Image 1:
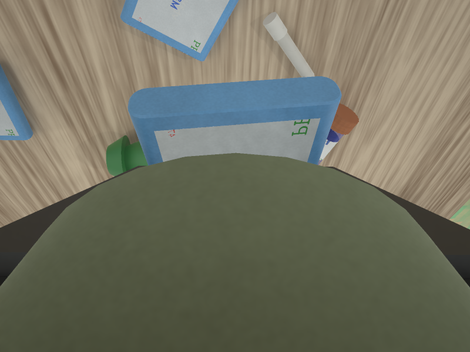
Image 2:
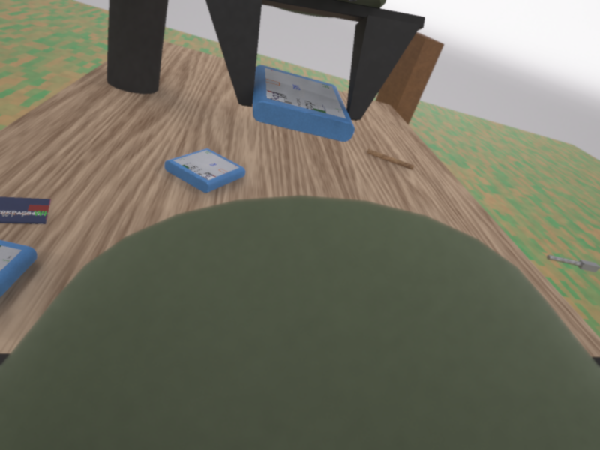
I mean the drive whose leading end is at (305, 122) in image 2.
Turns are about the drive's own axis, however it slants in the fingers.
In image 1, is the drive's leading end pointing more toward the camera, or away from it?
Away
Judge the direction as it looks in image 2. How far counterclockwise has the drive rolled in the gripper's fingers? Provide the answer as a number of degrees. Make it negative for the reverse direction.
-7
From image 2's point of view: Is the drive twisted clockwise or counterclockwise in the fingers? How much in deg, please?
Clockwise, 7 deg
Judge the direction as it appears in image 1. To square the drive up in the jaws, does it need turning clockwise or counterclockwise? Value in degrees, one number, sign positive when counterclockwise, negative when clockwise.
-7
